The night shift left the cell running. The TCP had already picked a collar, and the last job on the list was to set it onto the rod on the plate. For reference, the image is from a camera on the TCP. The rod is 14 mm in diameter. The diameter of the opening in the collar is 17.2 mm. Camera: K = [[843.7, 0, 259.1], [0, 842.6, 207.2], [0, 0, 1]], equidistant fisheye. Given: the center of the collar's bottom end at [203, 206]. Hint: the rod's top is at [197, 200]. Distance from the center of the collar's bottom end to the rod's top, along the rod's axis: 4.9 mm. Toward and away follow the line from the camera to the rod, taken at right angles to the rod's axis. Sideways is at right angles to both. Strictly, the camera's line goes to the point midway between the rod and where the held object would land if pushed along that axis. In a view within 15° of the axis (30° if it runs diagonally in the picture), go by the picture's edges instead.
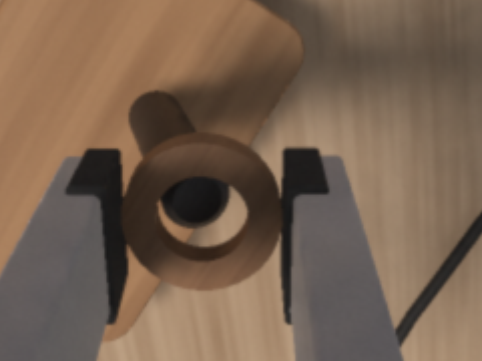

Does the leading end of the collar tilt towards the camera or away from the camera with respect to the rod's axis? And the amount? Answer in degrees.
6° away
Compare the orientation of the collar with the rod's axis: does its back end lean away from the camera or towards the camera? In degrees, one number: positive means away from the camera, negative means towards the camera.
-6
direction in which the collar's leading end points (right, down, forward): [-0.02, -0.40, 0.92]
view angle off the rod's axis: 26°
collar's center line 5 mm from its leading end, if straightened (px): [208, 216]
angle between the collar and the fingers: 0°
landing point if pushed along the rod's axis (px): [197, 196]
